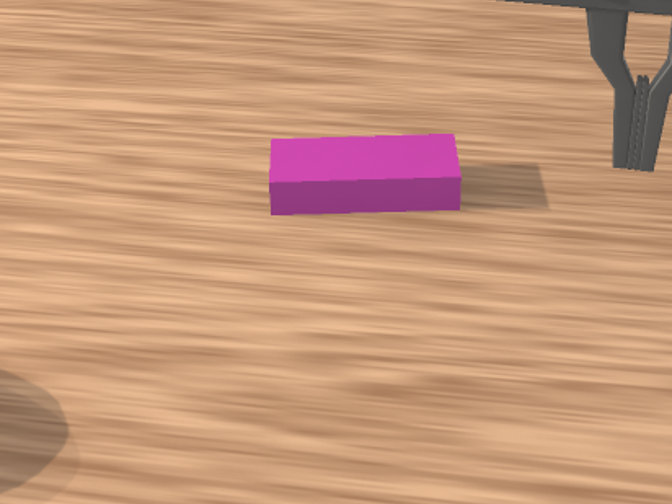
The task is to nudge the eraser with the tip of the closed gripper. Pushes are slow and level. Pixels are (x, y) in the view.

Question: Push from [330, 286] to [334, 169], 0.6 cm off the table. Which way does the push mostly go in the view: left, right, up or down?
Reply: up

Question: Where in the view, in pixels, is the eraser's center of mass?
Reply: [364, 173]

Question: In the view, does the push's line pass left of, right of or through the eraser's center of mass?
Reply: Left of it

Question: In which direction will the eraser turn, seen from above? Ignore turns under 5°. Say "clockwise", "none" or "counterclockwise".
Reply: clockwise
